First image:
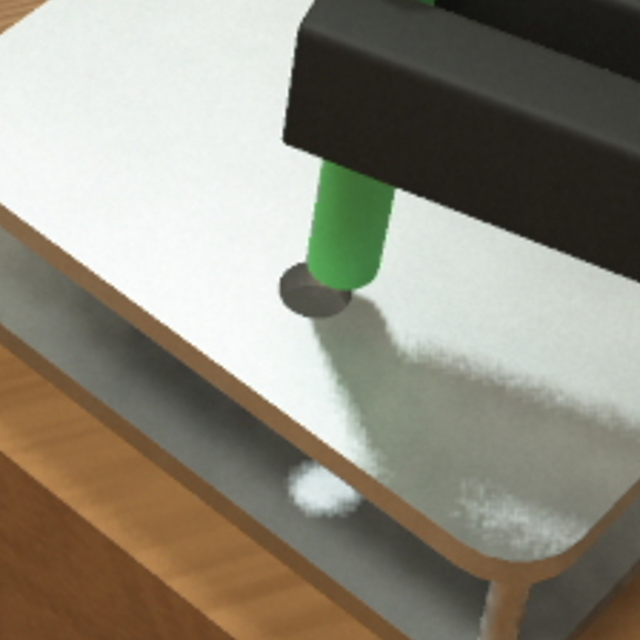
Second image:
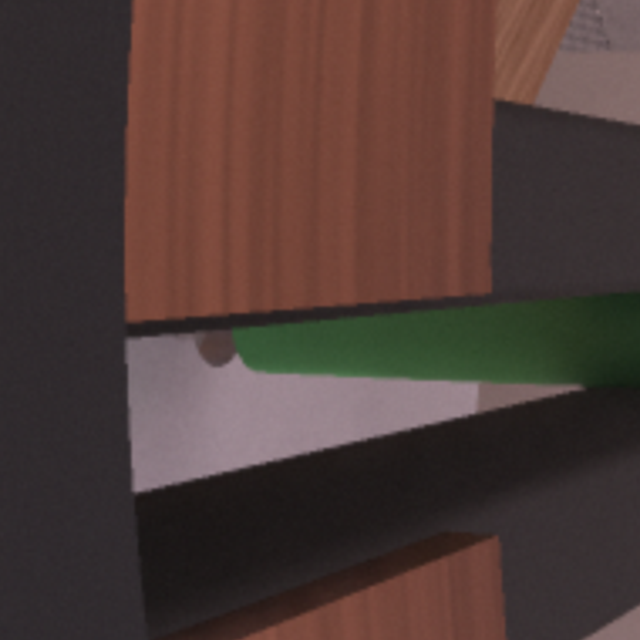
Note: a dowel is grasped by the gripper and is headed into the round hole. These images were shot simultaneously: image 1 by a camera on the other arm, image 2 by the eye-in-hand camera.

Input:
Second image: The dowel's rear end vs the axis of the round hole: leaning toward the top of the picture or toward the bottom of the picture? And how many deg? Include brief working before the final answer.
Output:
Tip at [260, 322]
30 mm back along its center line: [516, 329]
If it were straight, that would be at [523, 331]
The difference has a component of 1.9 px toward the top of the picture
At about 10.94 px/mm, that's 1.9 / 10.94 = 0.2 mm
Its rear end leans asin(0.2 / 30) = 0° that way
Final answer: 0°
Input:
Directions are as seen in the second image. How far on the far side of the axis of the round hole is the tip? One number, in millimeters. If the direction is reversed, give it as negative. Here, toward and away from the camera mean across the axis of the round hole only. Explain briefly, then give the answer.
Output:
The second image: tip at [260, 322], round hole at [218, 317]
The first image: tip at [343, 260], round hole at [315, 289]
Let g be the gap along the axis, d the offset away from the second image's camera, and s the offset downward in the second image
s ≈ 0.3 mm
In the second image it looks 4.4 mm out along the axis: 0.81 g + 0.58 d = 4.4
In the first image it looks 3.3 mm across the axis (right is positive): -0.92 d + 0.38 s = 3.3
Solving: g = 7.9 mm, d = -3.5 mm
Final answer: -3.5
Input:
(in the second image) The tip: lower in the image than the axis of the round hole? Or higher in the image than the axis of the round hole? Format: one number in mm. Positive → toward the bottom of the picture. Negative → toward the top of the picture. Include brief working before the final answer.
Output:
Tip at [260, 322], round hole at [218, 317]
Gap along the axis ≈ 7.8 mm
Pushed straight in, it lands at [200, 319]
Its miss has a component of 3.0 px toward the bottom of the picture
Scale that way ≈ 9.94 px/mm
Offset = 3.0 / 9.94 = 0.3 mm
Final answer: 0.3
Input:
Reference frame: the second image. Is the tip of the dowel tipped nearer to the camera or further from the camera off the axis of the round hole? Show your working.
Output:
Tip at [260, 322]
30 mm back along its center line: [516, 329]
If it were straight, that would be at [523, 331]
The difference has a component of 6.3 px nearer to the camera
At about 4.33 px/mm, that's 6.3 / 4.33 = 1.5 mm
Its rear end leans asin(1.5 / 30) = 3° that way, so its tip points further from the camera
Final answer: Further
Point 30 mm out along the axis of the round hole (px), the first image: [330, 139]
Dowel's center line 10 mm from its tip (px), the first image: [351, 213]
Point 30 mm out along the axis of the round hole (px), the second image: [465, 326]
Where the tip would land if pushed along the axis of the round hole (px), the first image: [338, 297]
